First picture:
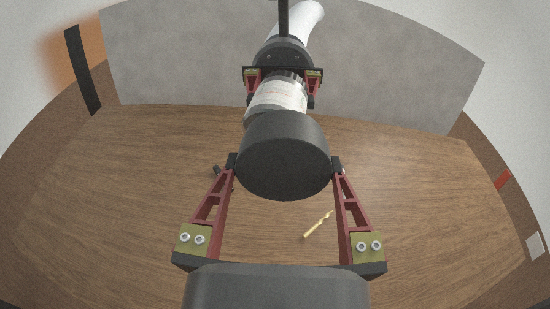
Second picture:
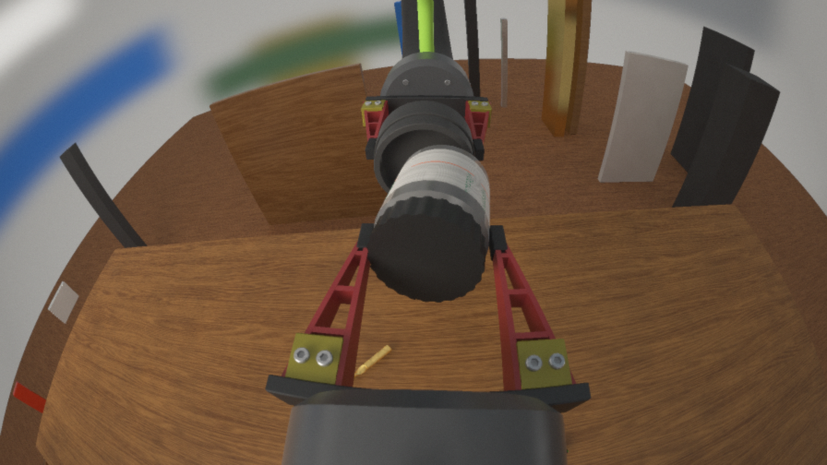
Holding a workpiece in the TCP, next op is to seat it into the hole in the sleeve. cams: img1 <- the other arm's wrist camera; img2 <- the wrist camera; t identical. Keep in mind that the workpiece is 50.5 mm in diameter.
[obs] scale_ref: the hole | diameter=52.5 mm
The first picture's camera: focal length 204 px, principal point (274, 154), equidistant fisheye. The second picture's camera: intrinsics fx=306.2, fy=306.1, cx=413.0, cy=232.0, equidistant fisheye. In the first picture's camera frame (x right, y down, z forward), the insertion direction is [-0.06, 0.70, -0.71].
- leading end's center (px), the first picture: (270, 134)
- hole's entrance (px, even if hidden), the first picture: (284, 143)
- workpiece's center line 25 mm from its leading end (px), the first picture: (276, 114)
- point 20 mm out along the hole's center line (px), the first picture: (285, 126)
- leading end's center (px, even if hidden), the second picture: (444, 185)
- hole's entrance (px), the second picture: (423, 169)
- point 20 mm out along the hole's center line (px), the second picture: (422, 190)
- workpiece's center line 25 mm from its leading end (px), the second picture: (438, 209)
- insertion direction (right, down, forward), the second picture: [0.05, -0.72, 0.69]
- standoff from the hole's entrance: 12 mm
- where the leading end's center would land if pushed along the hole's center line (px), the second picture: (443, 172)
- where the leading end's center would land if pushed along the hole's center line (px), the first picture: (268, 144)
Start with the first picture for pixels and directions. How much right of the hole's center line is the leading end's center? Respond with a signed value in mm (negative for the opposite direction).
-12
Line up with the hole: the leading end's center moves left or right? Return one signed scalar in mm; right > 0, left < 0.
12
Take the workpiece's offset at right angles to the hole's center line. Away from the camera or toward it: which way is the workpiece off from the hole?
away
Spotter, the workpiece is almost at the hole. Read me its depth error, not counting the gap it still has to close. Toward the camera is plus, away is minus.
-3 mm
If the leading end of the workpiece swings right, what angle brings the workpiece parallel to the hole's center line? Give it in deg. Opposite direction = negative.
8
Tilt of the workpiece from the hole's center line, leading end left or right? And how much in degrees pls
8° left
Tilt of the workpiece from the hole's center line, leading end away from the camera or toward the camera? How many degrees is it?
8° away
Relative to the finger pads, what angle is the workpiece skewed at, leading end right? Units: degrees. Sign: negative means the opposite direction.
-9
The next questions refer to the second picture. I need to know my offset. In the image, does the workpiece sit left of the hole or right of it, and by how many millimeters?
Right of it, 12 mm
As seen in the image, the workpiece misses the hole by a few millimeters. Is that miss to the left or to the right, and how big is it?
To the right, 12 mm
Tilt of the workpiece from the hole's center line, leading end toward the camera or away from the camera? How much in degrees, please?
8° away
